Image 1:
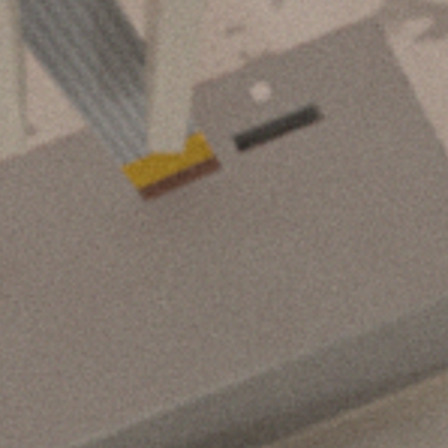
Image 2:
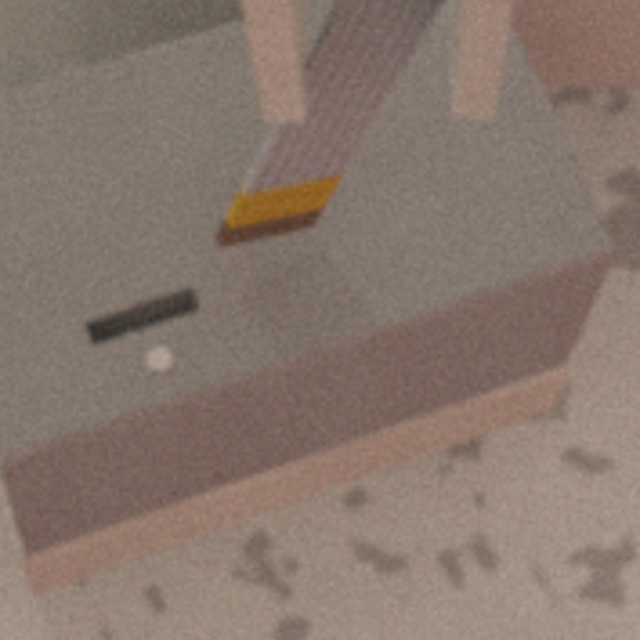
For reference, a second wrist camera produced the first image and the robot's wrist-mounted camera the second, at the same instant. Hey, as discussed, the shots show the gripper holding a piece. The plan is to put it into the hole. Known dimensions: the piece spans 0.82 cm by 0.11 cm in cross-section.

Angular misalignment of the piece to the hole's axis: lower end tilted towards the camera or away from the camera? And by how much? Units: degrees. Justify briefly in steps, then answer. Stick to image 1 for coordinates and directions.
Lower end at (182, 181)
30 mm back along its center line: (101, 65)
If it were straight, that would be at (169, 46)
The difference has a component of 13.0 px towards the camera
At about 10.6 px/mm, that's 13.0 / 10.6 = 1.2 mm
Its top leans asin(1.2 / 30) = 2° that way, so its lower end points away from the camera
Answer: 2° away

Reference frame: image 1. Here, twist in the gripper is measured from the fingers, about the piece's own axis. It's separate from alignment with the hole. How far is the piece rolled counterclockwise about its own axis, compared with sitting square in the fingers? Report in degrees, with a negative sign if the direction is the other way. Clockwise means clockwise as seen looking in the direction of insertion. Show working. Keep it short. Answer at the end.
Across its lower end, its midline runs from (145, 197) to (220, 164)
Square in the fingers, that would run from (142, 185) to (223, 176)
So it's rolled about 19° counterclockwise
Answer: 19

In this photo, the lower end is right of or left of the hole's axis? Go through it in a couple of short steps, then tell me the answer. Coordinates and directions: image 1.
Lower end at (182, 181), hole at (276, 126)
Gap along the axis ≈ 2.3 mm
Pushed straight in, it lands at (183, 189)
Its miss has a component of 95.4 px left
Scale that way ≈ 9.95 px/mm
Offset = 95.4 / 9.95 = 9.6 mm
Answer: left

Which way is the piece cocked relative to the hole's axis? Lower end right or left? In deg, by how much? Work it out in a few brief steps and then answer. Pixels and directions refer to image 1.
Lower end at (182, 181)
30 mm back along its center line: (101, 65)
If it were straight, that would be at (169, 46)
The difference has a component of 69.0 px left
At about 11.8 px/mm, that's 69.0 / 11.8 = 5.8 mm
Its top leans asin(5.8 / 30) = 11° that way, so its lower end points right
Answer: 11° right

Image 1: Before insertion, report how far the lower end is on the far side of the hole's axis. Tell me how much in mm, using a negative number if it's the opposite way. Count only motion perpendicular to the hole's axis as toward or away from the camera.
-6.6

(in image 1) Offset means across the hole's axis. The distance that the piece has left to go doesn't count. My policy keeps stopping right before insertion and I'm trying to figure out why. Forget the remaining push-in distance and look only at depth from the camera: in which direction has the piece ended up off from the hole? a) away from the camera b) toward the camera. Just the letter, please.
b
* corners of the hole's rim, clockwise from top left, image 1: (230, 134), (314, 101), (322, 118), (238, 151)
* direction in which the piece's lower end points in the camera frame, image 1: [0.29, 0.35, 0.89]
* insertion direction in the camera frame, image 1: [0.09, 0.40, 0.91]
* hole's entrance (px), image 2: (143, 315)
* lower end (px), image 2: (264, 232)
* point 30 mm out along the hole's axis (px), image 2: (132, 165)
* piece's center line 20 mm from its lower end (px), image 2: (324, 123)
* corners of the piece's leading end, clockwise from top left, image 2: (215, 236), (308, 216), (312, 227), (219, 248)
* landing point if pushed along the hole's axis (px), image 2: (263, 242)
